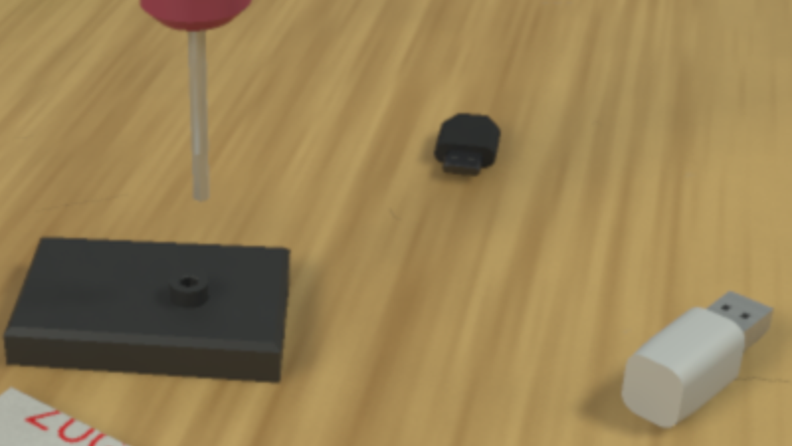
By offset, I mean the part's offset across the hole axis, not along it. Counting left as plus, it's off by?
-3 mm
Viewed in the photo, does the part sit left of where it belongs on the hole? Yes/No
No
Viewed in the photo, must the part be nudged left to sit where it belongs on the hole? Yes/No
Yes
